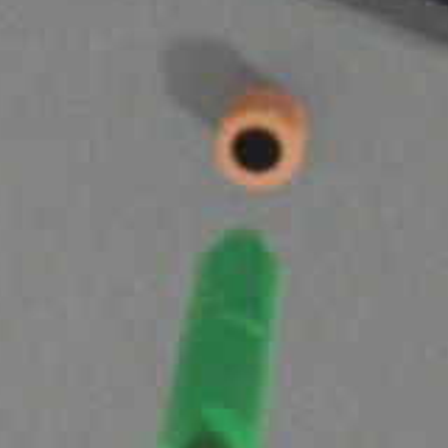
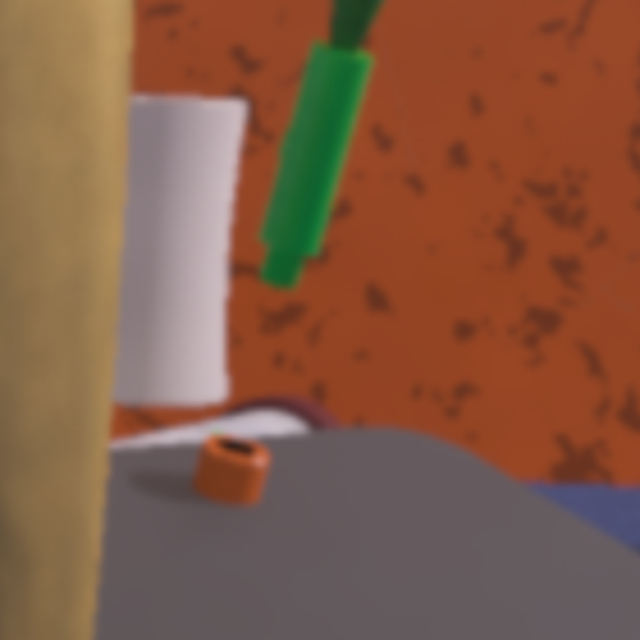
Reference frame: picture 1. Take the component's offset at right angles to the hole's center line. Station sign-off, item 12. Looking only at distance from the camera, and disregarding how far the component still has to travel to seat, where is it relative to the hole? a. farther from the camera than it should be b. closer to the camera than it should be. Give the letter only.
b
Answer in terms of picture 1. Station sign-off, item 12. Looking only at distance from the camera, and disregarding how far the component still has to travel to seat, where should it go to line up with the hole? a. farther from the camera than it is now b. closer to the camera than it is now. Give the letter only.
a
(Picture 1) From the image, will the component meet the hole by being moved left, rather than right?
Yes
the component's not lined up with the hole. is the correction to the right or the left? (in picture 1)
to the left
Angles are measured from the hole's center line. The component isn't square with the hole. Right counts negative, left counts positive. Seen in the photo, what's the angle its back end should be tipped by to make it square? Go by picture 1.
3°
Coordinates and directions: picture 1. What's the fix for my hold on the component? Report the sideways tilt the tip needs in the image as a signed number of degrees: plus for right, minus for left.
3°
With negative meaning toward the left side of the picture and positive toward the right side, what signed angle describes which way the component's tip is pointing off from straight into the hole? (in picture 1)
-3°
